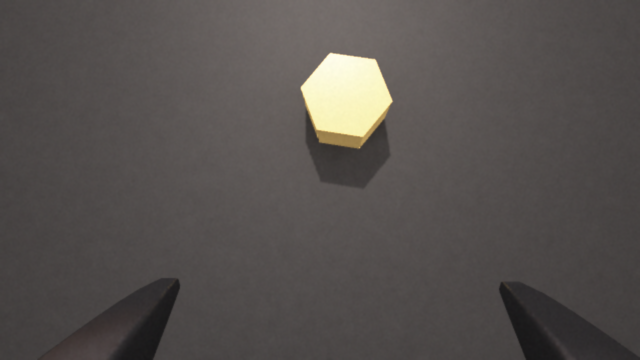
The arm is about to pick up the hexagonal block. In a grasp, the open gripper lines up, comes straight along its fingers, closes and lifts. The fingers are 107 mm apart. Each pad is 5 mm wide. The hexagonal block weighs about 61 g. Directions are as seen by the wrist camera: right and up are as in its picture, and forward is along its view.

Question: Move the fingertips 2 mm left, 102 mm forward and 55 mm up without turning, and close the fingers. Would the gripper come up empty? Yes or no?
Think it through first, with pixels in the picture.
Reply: Open fingertips: [238, 147] and [414, 146]
Their height above the table: 25 mm
Way in: clear.
Between the pads: nothing. They close 3 mm to the side of it.
Answer: Yes
